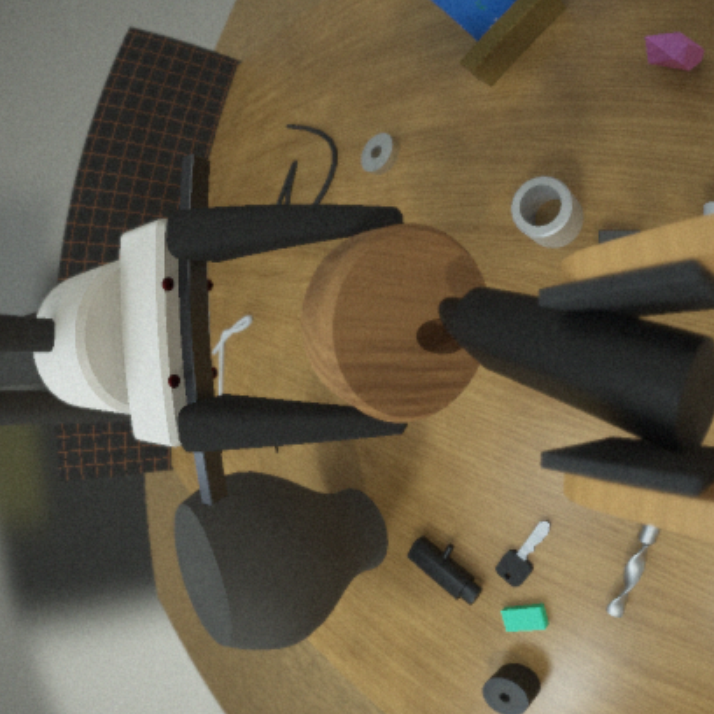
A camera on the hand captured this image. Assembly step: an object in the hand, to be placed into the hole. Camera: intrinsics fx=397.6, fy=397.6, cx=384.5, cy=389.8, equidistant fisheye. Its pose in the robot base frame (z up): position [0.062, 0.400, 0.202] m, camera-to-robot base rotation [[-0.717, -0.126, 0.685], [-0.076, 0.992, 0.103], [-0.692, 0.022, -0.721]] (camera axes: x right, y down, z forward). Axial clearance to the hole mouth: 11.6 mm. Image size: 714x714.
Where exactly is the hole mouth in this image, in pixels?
[443, 336]

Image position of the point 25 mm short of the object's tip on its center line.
[545, 347]

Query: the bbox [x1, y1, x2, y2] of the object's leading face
[438, 297, 483, 345]

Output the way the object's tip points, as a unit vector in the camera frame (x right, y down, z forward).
[-0.43, -0.31, 0.85]

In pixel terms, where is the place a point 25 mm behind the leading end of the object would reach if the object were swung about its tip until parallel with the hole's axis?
[552, 338]

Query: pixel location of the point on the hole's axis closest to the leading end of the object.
[474, 343]

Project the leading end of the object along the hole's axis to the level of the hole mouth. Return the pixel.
[431, 317]

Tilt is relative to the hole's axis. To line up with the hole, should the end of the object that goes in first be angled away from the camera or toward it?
toward

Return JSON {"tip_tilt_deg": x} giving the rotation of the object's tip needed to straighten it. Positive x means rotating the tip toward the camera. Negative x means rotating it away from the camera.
{"tip_tilt_deg": 3}

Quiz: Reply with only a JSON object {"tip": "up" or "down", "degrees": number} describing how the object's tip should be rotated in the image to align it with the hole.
{"tip": "down", "degrees": 4}

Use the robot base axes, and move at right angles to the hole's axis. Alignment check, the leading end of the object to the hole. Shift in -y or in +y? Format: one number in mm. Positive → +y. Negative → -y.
+4.3

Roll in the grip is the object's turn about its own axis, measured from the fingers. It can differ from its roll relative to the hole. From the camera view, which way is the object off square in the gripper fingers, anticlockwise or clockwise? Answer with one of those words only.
clockwise

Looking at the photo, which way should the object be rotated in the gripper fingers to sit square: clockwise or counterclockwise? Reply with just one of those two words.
counterclockwise

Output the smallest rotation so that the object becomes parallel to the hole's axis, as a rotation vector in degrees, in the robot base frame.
[1, -3, 4]

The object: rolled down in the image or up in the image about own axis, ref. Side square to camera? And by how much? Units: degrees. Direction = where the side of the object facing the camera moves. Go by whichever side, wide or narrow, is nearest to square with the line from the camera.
23° up

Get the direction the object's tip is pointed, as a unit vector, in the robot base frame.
[0.93, -0.18, -0.32]

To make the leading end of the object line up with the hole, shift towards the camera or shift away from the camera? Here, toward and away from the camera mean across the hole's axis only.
Away

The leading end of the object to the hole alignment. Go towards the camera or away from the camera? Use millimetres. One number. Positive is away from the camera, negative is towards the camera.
+4.8

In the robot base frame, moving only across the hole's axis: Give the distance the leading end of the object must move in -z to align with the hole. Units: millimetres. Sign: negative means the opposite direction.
+4.6

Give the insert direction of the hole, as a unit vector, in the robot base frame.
[0.96, -0.11, -0.27]

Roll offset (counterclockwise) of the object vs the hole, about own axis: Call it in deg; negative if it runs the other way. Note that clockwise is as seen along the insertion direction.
-31

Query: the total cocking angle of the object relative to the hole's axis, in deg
5
